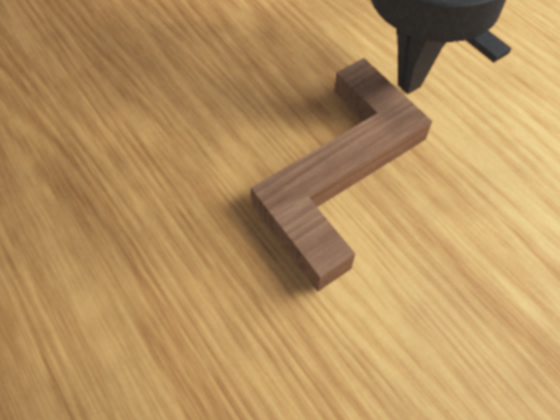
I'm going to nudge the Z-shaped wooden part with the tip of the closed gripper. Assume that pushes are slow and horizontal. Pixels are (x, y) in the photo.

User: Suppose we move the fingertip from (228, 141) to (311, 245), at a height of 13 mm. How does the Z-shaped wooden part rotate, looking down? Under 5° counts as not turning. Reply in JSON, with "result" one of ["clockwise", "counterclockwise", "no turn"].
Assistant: {"result": "counterclockwise"}
